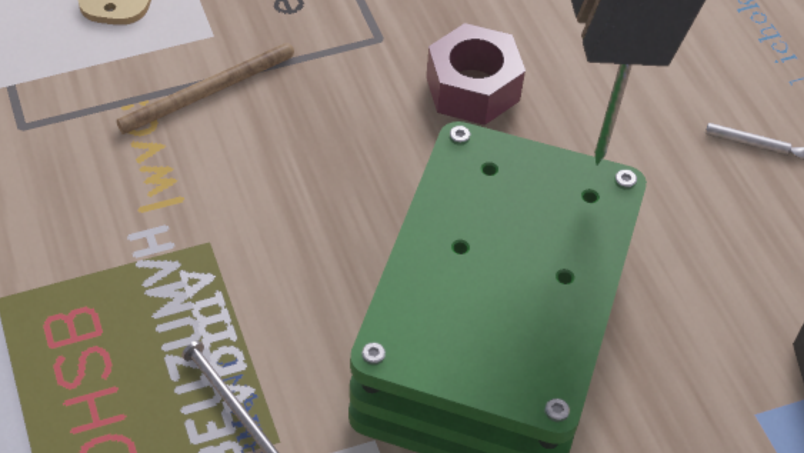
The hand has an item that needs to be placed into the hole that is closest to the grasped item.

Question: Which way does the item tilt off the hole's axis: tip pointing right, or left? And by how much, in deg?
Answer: left, 1.2°
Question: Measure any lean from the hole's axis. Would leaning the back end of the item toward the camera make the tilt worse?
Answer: No
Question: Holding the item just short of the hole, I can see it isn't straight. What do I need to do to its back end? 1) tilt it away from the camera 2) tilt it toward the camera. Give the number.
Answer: 2
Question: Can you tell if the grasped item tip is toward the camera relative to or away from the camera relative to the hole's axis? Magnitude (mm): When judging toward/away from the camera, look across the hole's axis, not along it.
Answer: away, 3.3 mm
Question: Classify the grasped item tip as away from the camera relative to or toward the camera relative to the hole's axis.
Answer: away
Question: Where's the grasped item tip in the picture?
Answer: (596, 164)
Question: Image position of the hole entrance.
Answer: (590, 196)
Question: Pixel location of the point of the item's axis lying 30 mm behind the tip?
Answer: (621, 80)
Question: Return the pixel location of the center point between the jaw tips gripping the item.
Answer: (619, 32)
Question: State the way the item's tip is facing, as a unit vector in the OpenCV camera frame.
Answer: [-0.02, 0.62, 0.79]
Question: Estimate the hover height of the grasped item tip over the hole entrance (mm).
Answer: 8.7 mm
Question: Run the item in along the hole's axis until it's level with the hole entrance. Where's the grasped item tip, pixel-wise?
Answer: (591, 186)
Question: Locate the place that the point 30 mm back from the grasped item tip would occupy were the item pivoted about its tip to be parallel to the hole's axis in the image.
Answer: (617, 84)
